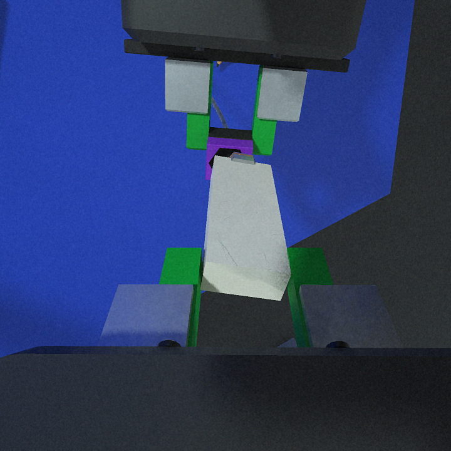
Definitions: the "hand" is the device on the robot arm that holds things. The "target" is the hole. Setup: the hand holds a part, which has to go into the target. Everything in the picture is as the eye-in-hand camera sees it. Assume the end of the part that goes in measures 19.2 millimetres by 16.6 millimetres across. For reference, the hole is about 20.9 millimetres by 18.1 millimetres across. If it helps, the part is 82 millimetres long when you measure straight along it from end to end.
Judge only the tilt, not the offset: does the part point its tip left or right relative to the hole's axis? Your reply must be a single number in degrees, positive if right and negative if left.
-1

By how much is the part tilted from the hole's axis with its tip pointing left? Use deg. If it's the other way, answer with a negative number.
+1

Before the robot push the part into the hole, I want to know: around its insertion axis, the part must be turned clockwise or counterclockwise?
Counterclockwise

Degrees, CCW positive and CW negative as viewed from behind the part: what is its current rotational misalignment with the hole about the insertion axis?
-6°

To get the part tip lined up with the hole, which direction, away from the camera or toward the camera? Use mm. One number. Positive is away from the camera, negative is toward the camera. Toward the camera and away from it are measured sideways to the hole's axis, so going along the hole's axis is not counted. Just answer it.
+2.2

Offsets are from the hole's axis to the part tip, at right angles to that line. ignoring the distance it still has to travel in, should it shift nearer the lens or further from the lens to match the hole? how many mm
further from the lens, 2.2 mm

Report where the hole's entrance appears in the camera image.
(228, 164)

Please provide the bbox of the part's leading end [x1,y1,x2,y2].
[226, 152, 253, 175]

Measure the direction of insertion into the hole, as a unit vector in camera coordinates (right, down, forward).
[0.03, -0.60, 0.80]

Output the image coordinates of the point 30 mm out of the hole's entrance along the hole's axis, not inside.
(227, 195)

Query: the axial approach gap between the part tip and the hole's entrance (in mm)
3.6 mm

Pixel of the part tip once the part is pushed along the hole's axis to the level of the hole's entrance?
(239, 161)
